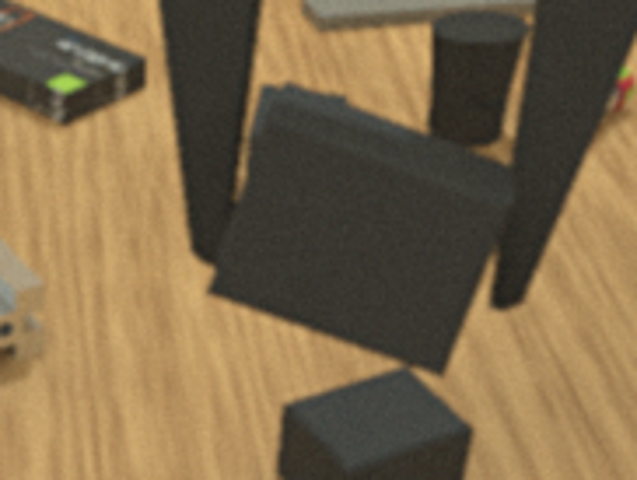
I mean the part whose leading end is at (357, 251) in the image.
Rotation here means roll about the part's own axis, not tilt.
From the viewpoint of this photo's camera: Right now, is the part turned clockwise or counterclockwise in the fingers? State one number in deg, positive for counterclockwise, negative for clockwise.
-11.9
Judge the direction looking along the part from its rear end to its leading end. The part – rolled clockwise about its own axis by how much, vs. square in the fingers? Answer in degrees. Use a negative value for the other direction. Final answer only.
-11.9
